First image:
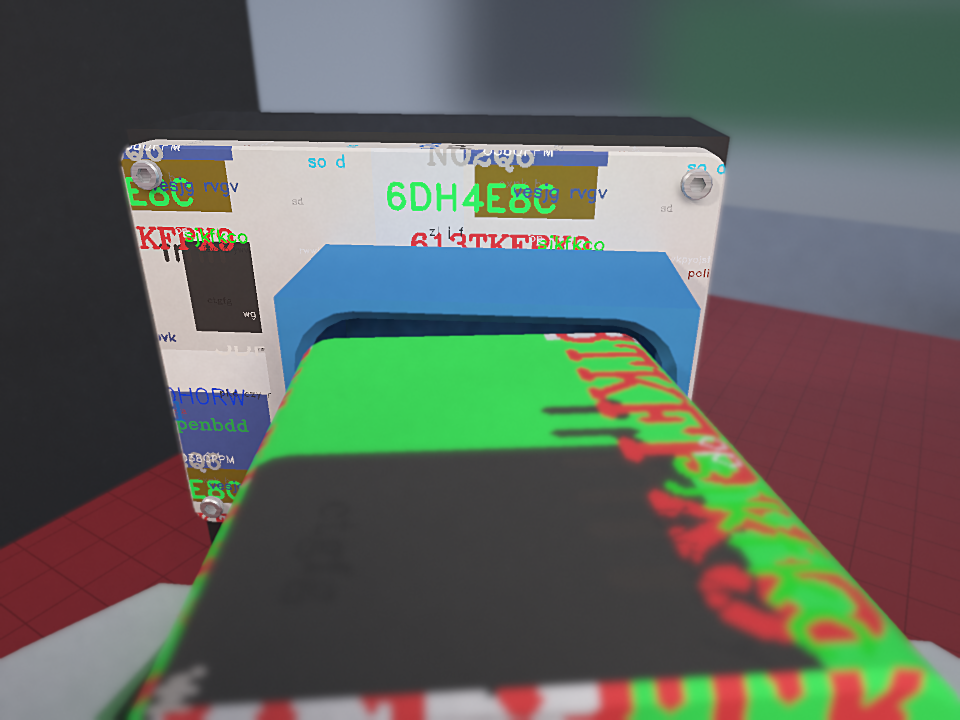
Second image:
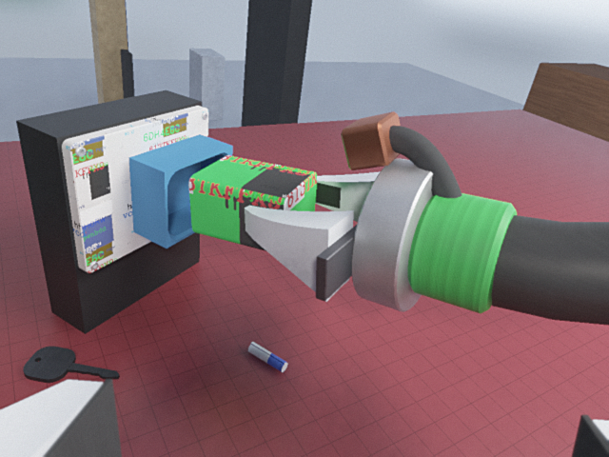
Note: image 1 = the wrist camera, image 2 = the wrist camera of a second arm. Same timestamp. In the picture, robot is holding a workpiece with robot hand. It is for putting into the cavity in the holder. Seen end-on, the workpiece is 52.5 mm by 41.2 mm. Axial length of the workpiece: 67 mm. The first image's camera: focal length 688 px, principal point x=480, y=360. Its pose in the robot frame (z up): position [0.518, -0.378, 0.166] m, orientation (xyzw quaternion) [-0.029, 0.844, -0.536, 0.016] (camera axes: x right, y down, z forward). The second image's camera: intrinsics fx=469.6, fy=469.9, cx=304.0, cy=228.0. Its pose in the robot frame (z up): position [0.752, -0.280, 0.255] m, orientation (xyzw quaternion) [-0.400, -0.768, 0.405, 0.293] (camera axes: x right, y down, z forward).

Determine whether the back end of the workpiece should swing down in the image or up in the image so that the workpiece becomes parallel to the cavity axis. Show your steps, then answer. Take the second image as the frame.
Leading end at x=211, y=192
50 mm back along its center line: x=277, y=207
If it were straight, that would be at x=271, y=217
The difference has a component of 11.4 px up in the image
At about 1.53 px/mm, that's 11.4 / 1.53 = 7.5 mm
Its back end leans asin(7.5 / 50) = 9° that way, so its leading end points down in the image
=> down
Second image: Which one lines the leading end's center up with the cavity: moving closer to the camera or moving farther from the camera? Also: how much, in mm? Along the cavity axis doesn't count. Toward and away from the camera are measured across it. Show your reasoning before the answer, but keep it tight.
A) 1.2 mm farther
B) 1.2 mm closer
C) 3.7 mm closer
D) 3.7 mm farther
The second image: leading end at x=211, y=192, cavity at x=200, y=195
The first image: leading end at x=475, y=457, cavity at x=482, y=454
Let g be the gap along the axis, d the offset away from the second image's camera, and s the offset downward in the second image
s ≈ -4.7 mm
In the second image it looks 6.0 mm out along the axis: 0.81 g + 0.59 d = 6.0
In the first image it looks -1.0 mm across the axis (right is positive): 0.88 d - 0.48 s = -1.0
Solving: g = 10.1 mm, d = -3.7 mm
=> D
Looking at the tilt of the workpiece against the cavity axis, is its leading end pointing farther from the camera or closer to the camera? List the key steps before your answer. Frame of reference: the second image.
If it were straight, the workpiece would be seen about 55° from end-on
It's seen about 60° from end-on
Its back end leans 60 - 55 = 5° farther from the camera, so its leading end points closer to the camera
=> closer
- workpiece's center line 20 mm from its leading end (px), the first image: x=486, y=529
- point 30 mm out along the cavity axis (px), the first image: x=468, y=574
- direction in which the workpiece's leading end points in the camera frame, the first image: [-0.08, -0.35, 0.94]
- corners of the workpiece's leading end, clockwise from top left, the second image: x=188, y=178, x=229, y=154, x=231, y=204, x=192, y=233
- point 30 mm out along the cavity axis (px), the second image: x=234, y=209
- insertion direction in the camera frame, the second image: [-0.85, -0.35, 0.39]
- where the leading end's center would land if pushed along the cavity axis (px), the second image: x=200, y=187
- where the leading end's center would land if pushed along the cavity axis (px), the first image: x=479, y=425
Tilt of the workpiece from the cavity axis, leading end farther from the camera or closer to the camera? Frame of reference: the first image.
farther
